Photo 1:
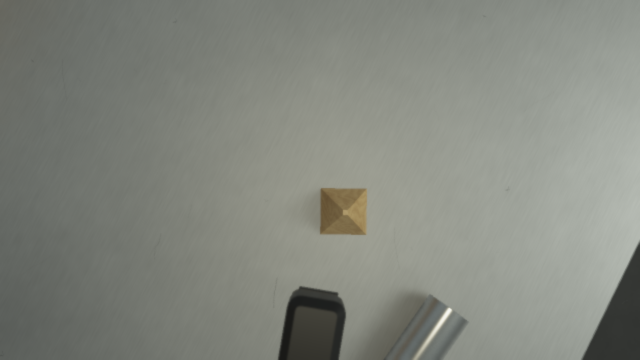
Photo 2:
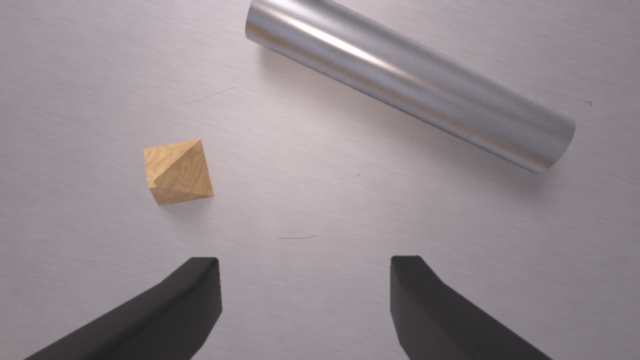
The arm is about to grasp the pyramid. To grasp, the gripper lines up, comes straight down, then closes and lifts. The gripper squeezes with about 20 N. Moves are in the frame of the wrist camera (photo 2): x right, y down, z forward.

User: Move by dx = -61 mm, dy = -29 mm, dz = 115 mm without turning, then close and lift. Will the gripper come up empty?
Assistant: Yes

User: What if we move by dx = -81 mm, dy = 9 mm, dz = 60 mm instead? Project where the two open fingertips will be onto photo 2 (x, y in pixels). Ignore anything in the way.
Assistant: [83, 269] and [195, 268]

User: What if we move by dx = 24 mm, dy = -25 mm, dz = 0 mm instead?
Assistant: [296, 209] and [467, 207]

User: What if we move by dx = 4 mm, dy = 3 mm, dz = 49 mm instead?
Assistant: [258, 262] and [379, 261]

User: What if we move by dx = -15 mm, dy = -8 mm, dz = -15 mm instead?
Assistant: [153, 272] and [344, 271]

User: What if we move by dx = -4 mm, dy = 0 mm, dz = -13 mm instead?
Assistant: [196, 299] and [386, 298]

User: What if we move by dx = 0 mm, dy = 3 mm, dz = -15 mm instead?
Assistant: [206, 311] and [400, 310]

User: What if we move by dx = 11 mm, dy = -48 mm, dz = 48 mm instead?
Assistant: [272, 148] and [394, 145]

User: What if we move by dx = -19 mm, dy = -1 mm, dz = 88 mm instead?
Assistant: [227, 239] and [325, 238]
